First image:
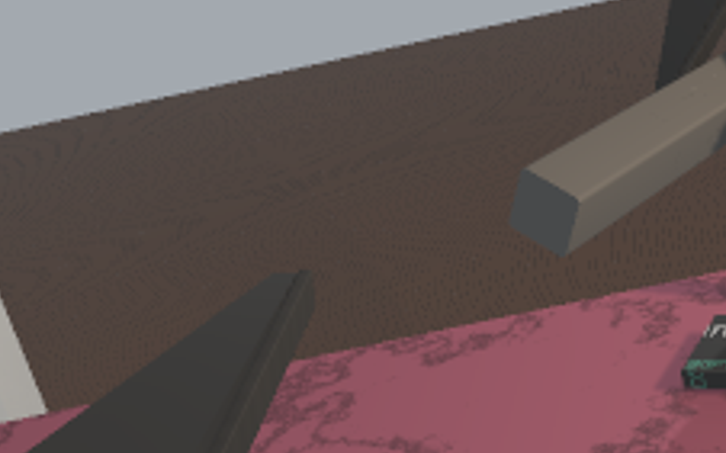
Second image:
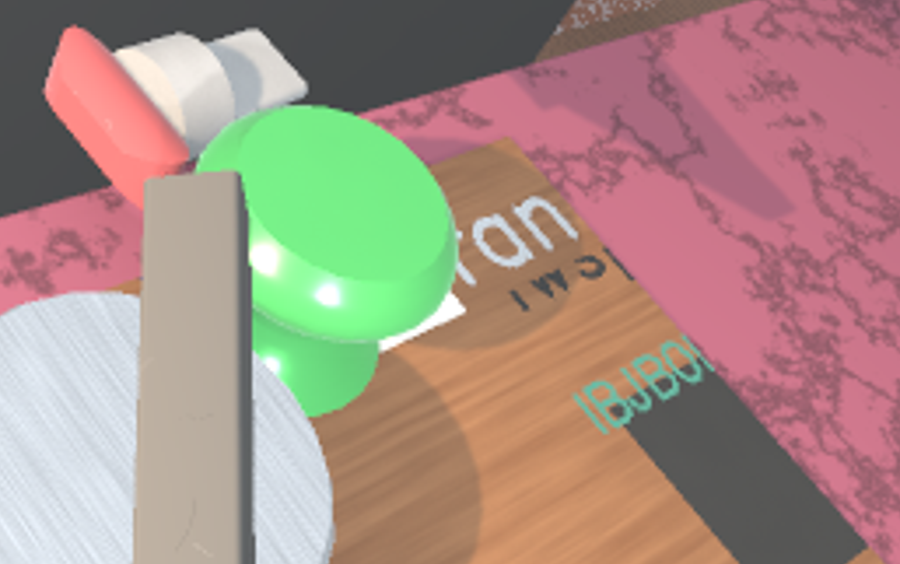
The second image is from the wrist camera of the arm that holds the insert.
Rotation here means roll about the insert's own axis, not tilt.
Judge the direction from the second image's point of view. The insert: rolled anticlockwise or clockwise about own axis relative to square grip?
anticlockwise
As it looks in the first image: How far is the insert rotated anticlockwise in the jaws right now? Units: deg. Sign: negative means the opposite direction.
-9
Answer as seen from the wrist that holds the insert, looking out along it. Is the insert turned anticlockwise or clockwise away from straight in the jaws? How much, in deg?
anticlockwise, 9 deg
